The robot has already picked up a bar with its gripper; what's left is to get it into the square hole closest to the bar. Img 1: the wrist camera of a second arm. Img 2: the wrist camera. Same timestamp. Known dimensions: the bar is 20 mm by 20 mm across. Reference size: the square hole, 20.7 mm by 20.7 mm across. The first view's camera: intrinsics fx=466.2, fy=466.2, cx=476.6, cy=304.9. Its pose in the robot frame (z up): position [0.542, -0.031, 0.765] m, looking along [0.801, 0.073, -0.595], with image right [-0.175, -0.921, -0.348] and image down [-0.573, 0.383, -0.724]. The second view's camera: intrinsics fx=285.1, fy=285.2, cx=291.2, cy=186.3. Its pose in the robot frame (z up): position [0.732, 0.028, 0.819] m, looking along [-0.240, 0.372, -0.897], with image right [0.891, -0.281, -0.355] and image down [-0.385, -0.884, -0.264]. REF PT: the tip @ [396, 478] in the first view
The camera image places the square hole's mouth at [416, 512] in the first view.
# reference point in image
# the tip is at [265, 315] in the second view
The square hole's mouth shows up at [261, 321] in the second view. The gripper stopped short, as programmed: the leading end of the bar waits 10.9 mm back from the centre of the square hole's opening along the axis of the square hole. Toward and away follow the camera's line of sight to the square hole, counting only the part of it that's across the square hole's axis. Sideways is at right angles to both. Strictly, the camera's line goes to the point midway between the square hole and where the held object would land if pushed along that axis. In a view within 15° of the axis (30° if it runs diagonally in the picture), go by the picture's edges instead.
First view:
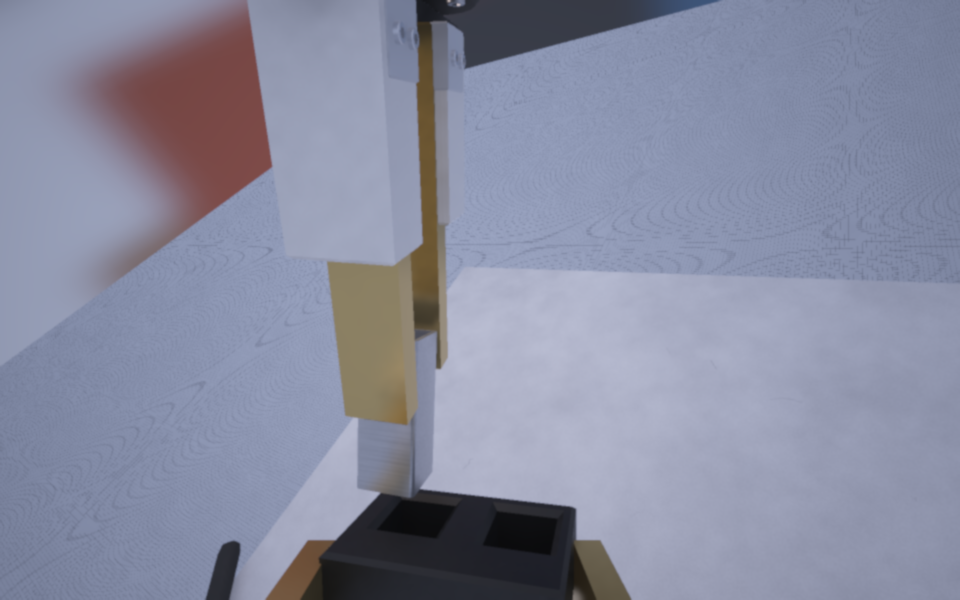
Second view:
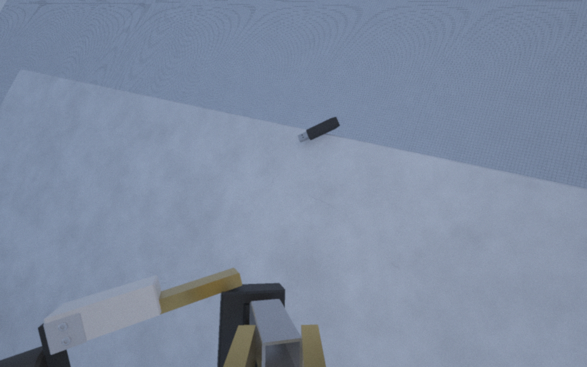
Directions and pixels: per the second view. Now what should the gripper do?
Tilt the bar's tail end 4° closer to the camera, pivoting on its tip. Roll it 2° clockwise, as seen from its tail end. Shift the bar 4 mm left and 6 mm farther from the camera. Then guide it straight in.
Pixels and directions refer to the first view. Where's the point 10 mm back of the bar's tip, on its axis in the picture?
[396, 450]
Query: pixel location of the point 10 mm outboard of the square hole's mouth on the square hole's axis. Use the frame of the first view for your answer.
[415, 484]
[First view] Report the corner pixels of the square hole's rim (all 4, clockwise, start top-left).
[401, 494], [455, 500], [434, 534], [374, 525]
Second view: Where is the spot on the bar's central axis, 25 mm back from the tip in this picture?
[272, 334]
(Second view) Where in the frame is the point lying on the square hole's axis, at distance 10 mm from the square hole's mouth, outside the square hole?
[263, 326]
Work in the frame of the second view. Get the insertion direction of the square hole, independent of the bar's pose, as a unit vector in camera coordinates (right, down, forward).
[-0.26, 0.08, 0.96]
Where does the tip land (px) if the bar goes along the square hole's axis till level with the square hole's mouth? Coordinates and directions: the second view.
[262, 309]
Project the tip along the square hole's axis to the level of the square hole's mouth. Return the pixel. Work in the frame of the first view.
[397, 509]
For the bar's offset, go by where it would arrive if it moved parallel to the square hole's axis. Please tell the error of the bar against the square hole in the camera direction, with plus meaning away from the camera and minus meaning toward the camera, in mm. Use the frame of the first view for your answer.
+4 mm
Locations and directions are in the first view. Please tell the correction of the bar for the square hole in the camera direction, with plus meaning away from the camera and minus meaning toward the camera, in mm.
-4 mm
